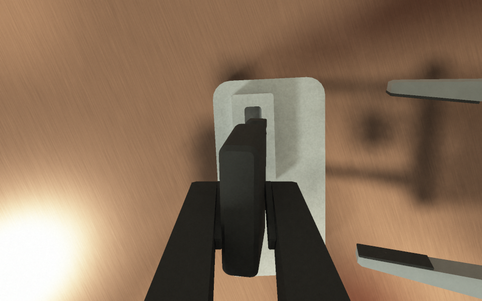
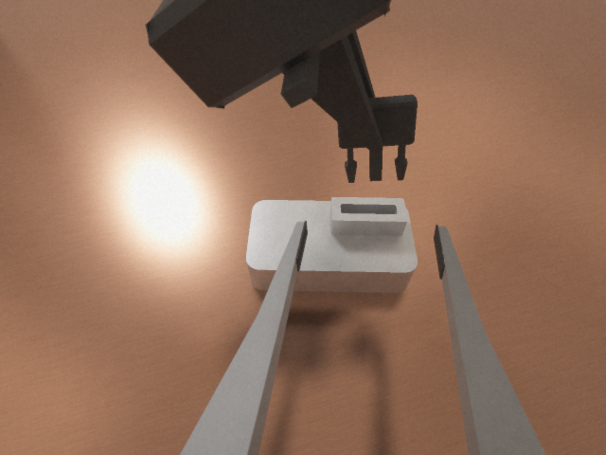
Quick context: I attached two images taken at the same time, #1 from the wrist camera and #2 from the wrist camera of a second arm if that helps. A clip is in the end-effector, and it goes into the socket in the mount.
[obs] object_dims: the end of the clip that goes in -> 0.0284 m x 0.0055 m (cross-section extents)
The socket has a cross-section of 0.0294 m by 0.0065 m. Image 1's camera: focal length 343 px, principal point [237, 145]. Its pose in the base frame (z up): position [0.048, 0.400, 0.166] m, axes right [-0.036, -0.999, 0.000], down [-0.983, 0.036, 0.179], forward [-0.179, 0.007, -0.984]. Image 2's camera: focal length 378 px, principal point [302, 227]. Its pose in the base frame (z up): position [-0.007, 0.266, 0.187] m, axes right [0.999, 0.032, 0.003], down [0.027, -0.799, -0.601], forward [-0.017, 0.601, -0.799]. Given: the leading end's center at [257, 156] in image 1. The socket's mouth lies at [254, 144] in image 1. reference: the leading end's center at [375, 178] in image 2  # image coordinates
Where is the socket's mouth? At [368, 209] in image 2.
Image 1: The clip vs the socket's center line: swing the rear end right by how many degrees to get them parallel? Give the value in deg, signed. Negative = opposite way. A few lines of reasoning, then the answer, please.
Leading end at [257, 156]
30 mm back along its center line: [244, 199]
If it were straight, that would be at [265, 183]
The difference has a component of 20.4 px left
At about 4.19 px/mm, that's 20.4 / 4.19 = 4.9 mm
Its rear end leans asin(4.9 / 30) = 9° that way, so its leading end points right
=> 9

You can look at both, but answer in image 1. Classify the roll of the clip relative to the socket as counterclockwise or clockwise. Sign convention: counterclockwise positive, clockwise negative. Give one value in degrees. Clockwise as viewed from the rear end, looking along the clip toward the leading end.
-3

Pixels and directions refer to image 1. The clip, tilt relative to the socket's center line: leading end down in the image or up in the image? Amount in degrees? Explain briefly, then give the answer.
Leading end at [257, 156]
30 mm back along its center line: [244, 199]
If it were straight, that would be at [265, 183]
The difference has a component of 16.6 px down in the image
At about 4.02 px/mm, that's 16.6 / 4.02 = 4.1 mm
Its rear end leans asin(4.1 / 30) = 8° that way, so its leading end points up in the image
=> Up, 8°

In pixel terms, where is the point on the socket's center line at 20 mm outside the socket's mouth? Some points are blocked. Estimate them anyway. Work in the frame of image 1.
[257, 155]

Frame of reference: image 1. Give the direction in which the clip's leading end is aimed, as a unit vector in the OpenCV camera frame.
[0.16, -0.31, 0.94]

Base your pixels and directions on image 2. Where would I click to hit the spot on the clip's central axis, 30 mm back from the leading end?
[376, 120]

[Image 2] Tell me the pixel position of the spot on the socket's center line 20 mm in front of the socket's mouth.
[374, 182]

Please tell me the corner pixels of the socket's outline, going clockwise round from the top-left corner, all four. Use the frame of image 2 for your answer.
[340, 203], [396, 204], [397, 214], [340, 213]

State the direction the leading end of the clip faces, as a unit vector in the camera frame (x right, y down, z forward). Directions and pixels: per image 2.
[0.12, 0.72, 0.68]

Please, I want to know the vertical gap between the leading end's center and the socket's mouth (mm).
22.9 mm

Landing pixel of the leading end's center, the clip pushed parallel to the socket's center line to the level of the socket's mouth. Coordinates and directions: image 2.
[368, 209]

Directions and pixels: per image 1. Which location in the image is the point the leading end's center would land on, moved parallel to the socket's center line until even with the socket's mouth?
[254, 144]

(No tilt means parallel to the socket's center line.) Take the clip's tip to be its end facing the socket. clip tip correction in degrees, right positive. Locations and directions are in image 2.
-10

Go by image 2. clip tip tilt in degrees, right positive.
10
